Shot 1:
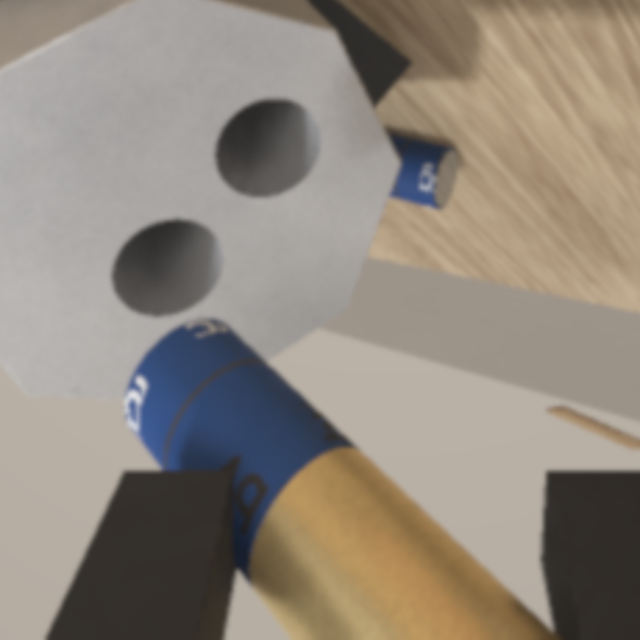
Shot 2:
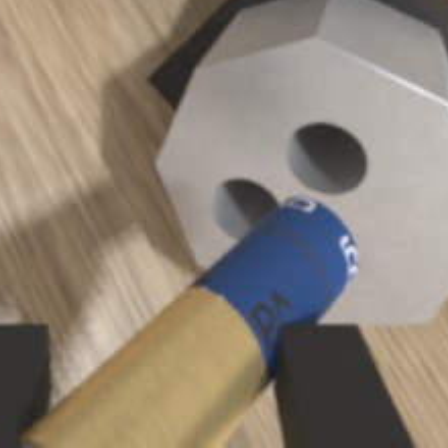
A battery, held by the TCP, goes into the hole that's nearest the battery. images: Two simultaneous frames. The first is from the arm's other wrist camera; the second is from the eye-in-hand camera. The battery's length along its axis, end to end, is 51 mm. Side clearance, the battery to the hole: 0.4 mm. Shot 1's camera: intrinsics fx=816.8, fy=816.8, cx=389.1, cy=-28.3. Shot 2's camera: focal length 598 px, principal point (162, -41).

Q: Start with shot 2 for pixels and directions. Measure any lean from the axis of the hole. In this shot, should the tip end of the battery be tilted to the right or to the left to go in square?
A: It should be tilted to the left.

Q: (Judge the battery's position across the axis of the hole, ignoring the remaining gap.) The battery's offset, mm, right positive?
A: 1 mm

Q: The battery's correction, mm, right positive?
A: -1 mm
